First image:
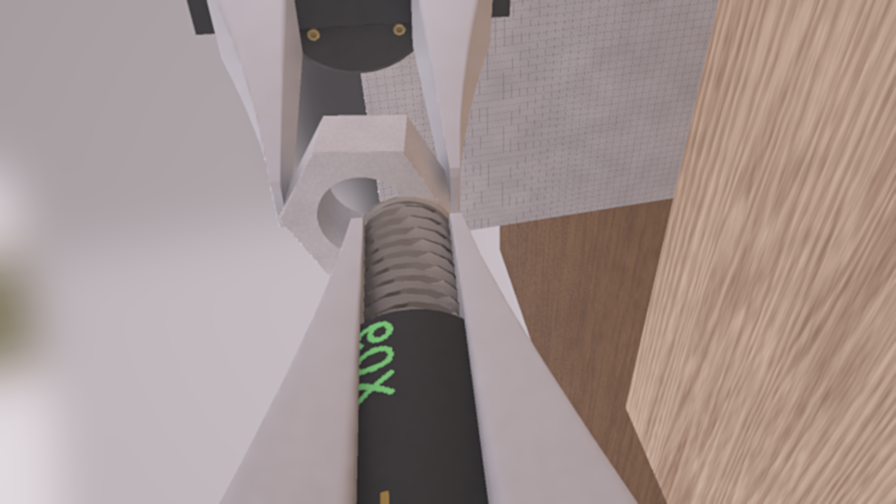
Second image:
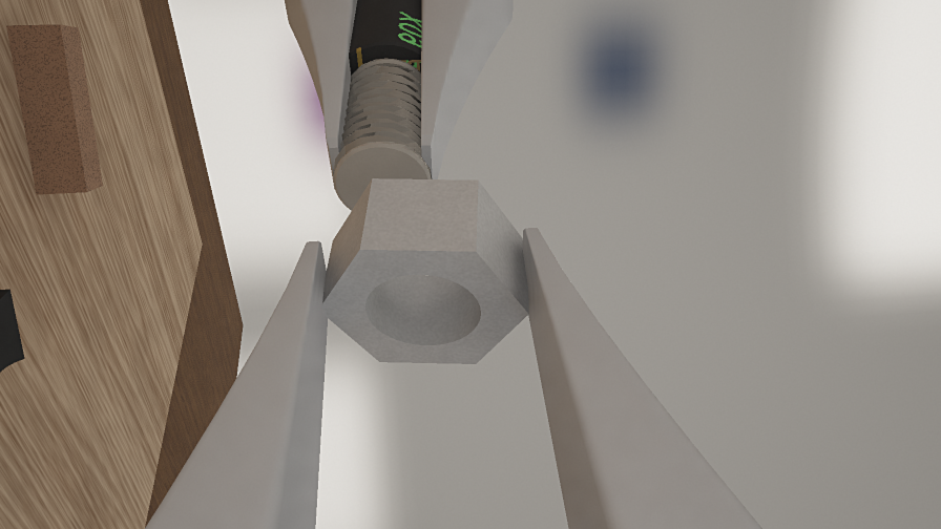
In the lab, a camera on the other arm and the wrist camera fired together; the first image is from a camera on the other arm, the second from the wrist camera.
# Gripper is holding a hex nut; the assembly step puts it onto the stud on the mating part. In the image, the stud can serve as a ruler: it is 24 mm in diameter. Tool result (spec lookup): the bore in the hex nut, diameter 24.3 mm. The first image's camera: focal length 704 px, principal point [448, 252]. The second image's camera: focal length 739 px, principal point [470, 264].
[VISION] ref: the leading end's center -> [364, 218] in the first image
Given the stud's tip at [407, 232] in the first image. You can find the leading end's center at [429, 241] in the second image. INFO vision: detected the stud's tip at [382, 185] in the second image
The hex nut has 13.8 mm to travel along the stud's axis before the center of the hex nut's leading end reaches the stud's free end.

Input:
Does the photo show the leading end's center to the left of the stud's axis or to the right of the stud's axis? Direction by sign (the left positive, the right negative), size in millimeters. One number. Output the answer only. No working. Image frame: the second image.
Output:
-11.3
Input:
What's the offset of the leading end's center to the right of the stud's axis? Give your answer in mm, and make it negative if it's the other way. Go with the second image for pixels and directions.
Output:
11.3
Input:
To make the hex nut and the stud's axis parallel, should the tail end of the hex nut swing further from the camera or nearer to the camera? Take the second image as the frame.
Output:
nearer
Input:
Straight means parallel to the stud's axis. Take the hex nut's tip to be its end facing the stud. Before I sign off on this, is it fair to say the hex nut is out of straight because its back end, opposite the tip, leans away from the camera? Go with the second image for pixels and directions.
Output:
Yes
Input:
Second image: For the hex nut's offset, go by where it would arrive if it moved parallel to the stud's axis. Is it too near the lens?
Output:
No
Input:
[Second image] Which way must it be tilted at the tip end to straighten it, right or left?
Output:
left
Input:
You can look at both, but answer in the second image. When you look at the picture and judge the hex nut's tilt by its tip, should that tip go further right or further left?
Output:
The tip should go further left.
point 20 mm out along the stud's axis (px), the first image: [404, 184]
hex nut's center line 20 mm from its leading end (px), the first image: [370, 178]
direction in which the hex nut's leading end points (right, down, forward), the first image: [0.01, 0.59, -0.81]
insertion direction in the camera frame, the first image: [0.08, 0.65, -0.75]
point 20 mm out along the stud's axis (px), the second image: [378, 242]
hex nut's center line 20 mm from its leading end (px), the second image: [423, 310]
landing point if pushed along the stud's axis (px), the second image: [429, 203]
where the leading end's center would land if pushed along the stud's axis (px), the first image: [363, 253]
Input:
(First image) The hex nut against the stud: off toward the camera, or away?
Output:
away
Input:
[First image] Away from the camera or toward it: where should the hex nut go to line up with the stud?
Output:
Toward it
